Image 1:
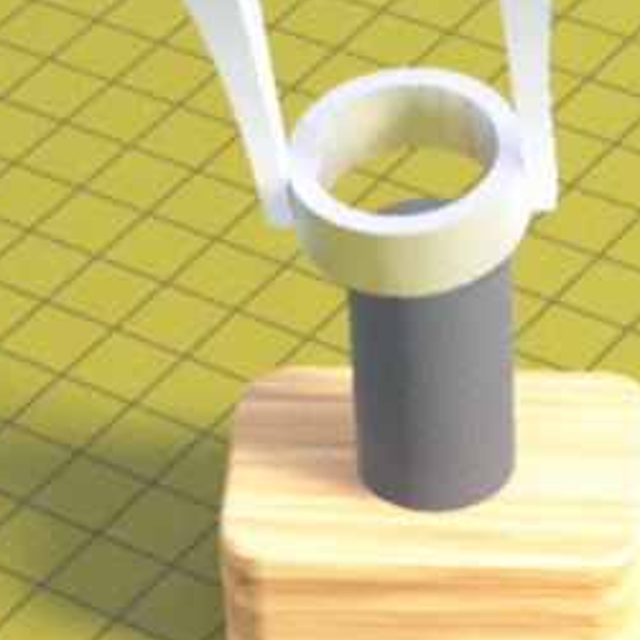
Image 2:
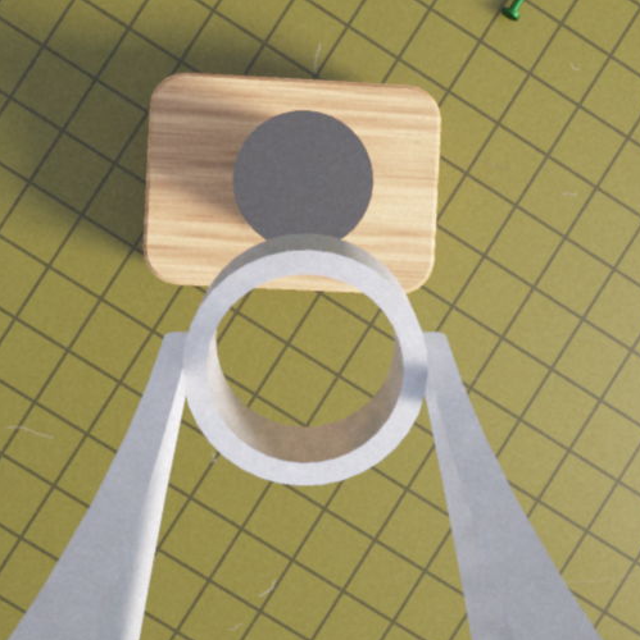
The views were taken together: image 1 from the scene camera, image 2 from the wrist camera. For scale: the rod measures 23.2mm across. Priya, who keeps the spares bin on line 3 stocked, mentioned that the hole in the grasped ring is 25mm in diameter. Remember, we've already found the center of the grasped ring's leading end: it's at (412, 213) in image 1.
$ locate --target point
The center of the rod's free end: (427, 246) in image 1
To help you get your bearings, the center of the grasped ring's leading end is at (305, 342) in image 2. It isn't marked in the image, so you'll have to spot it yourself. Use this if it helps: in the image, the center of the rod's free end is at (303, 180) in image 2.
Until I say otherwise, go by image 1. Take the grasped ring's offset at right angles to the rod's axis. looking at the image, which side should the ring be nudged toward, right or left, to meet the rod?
right
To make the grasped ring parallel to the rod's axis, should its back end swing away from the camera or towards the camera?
away
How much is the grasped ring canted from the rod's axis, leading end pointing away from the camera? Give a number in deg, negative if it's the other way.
9
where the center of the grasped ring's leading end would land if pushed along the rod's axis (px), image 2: (297, 321)
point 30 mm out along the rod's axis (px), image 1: (420, 69)
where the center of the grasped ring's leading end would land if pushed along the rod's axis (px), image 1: (418, 349)
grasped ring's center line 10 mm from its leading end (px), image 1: (405, 159)
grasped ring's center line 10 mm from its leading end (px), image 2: (305, 365)
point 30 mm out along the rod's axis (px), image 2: (315, 173)
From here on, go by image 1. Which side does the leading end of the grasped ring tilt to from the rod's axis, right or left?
right
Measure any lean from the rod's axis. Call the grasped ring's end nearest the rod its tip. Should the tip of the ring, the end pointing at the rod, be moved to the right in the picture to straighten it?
No
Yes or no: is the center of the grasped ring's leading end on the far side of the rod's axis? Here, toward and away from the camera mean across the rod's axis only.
no
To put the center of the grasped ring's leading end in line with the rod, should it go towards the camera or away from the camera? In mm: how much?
23.2 mm away
